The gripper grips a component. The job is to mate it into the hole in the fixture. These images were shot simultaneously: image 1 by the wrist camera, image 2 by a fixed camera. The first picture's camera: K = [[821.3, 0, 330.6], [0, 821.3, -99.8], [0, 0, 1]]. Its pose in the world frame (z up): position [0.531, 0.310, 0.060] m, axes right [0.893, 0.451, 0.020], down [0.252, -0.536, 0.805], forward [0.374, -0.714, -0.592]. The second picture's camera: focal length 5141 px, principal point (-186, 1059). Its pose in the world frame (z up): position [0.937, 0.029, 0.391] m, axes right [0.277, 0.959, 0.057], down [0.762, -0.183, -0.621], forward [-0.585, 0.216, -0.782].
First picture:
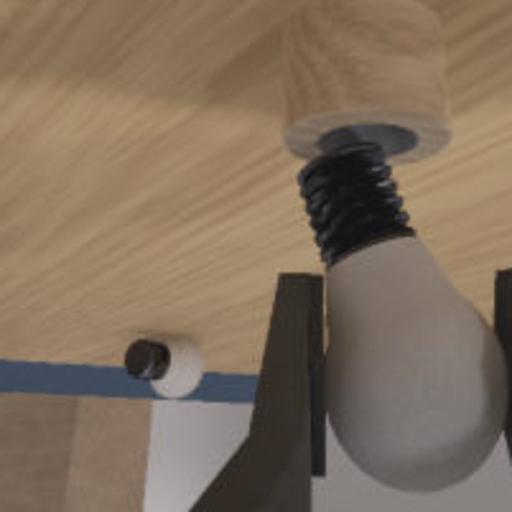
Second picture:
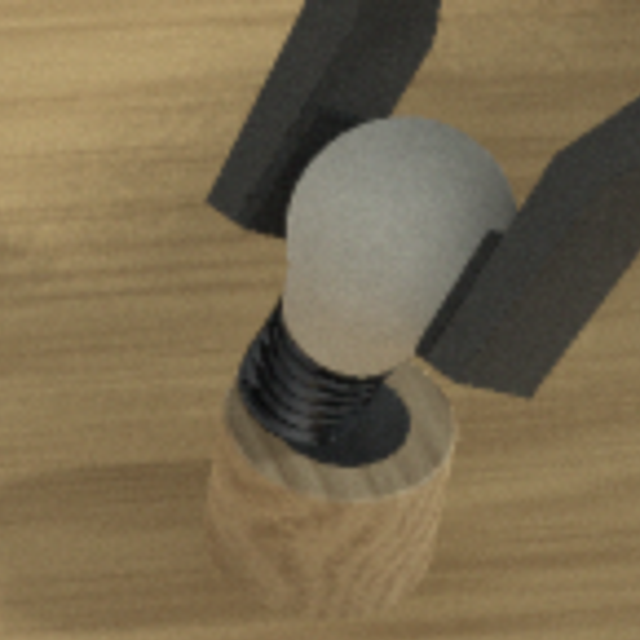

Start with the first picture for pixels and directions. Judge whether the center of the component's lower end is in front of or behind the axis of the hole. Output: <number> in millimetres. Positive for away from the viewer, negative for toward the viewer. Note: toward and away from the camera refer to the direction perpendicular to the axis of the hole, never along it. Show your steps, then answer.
The first picture: leading end at (339, 163), hole at (367, 142)
The second picture: leading end at (296, 393), hole at (340, 416)
Let g be the gap along the axis, d the offset away from the first picture's camera, and s the offset to the right in the first picture
s ≈ -4.1 mm
In the first picture it looks 2.8 mm out along the axis: 0.94 g + 0.34 d + 0.01 s = 2.8
In the second picture it looks 1.6 mm out along the axis: 0.72 g - 0.57 d - 0.38 s = 1.6
Solving: g = 2.1 mm, d = 2.6 mm
So: 2.6
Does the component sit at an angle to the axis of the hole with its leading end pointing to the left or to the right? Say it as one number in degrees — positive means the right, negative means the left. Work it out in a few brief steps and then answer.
Leading end at (339, 163)
30 mm back along its center line: (418, 389)
If it were straight, that would be at (346, 405)
The difference has a component of 72.4 px to the right
At about 8.1 px/mm, that's 72.4 / 8.1 = 8.9 mm
Its back end leans asin(8.9 / 30) = 17° that way, so its leading end points to the left
So: -17
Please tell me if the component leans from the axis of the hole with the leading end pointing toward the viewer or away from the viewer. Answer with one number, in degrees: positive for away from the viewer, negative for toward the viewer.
2
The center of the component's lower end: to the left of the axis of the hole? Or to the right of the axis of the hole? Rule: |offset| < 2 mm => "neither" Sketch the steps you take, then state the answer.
Leading end at (339, 163), hole at (367, 142)
Gap along the axis ≈ 2.0 mm
Pushed straight in, it lands at (339, 149)
Its miss has a component of 28.5 px to the left
Scale that way ≈ 6.88 px/mm
Offset = 28.5 / 6.88 = 4.1 mm
So: Left
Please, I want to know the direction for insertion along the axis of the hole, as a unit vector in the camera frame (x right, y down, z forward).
[-0.02, -0.81, 0.59]
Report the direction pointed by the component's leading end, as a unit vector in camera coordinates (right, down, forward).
[-0.32, -0.74, 0.59]
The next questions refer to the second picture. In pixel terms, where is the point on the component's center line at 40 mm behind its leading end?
(446, 169)
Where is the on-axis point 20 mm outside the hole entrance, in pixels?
(367, 274)
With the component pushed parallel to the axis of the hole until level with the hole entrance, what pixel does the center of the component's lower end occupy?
(294, 407)
